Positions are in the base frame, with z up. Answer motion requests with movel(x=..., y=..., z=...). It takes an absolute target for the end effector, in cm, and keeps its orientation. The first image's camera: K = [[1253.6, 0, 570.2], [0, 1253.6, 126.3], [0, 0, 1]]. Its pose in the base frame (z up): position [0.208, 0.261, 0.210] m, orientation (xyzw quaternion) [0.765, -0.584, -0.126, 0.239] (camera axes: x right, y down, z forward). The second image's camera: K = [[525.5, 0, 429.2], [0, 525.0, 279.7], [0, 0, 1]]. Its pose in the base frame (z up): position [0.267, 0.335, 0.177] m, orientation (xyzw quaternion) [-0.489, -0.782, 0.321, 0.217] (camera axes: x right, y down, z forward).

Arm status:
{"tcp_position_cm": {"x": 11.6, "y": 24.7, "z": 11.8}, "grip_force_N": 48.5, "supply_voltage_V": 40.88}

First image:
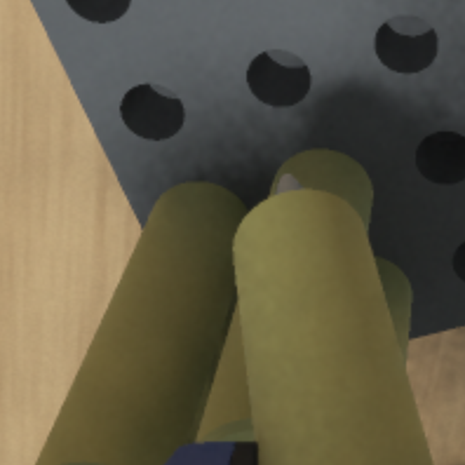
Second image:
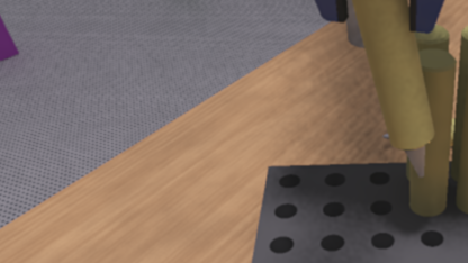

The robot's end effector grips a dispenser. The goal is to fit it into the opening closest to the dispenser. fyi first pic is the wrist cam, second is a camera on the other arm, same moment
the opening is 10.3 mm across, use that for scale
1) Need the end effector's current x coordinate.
11.6
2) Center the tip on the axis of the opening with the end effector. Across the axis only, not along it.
movel(x=11.5, y=25.3, z=11.8)
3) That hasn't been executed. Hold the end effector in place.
movel(x=11.6, y=24.7, z=11.8)
